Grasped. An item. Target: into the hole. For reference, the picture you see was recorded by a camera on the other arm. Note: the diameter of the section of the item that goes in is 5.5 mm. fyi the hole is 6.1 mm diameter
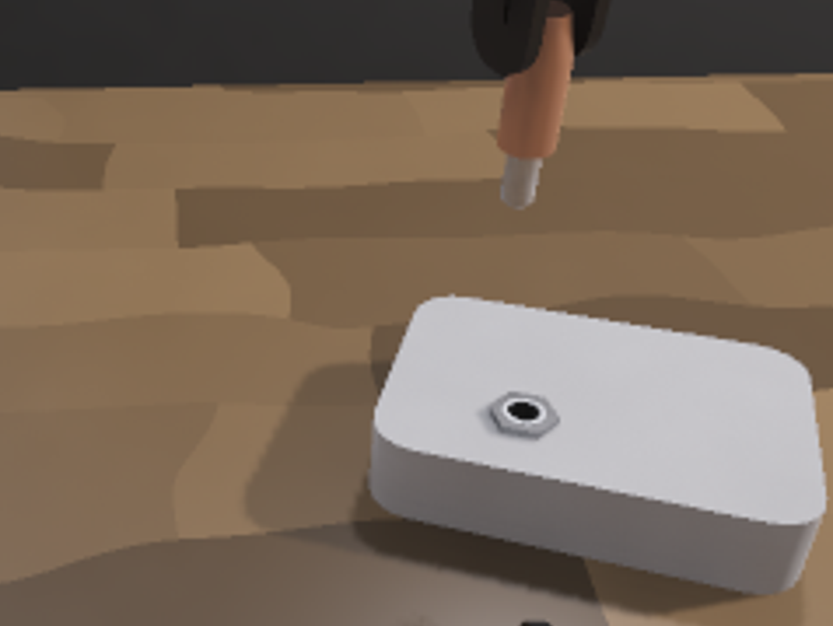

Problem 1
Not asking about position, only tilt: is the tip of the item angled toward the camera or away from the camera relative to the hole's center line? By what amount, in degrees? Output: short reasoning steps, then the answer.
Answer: If it were straight, the item would be seen about 64° from end-on
It's seen about 56° from end-on
Its top leans 64 - 56 = 8° toward the camera, so its tip points away from the camera
Answer: away, 8°
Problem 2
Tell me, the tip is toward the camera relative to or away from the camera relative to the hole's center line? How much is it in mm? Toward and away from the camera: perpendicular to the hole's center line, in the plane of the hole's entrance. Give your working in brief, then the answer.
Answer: Tip at x=516, y=201, hole at x=524, y=411
Gap along the axis ≈ 43.4 mm
Pushed straight in, it lands at x=486, y=411
Its miss has a component of 6.0 px toward the camera
Scale that way ≈ 3.18 px/mm
Offset = 6.0 / 3.18 = 1.9 mm
Answer: toward, 1.9 mm
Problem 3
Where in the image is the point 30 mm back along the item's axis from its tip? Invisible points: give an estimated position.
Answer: x=545, y=31
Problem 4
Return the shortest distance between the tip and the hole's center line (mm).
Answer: 7.1 mm
